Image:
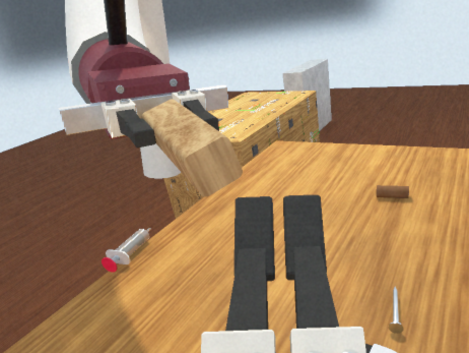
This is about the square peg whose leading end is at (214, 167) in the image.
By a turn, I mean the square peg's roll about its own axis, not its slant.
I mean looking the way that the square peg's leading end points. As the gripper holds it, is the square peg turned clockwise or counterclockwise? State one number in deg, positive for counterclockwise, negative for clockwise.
-18
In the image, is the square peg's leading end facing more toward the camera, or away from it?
Toward
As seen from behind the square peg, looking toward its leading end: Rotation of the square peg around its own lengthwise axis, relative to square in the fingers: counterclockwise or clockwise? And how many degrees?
18° clockwise
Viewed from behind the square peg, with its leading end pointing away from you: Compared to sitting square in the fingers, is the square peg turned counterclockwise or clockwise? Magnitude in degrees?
18° clockwise
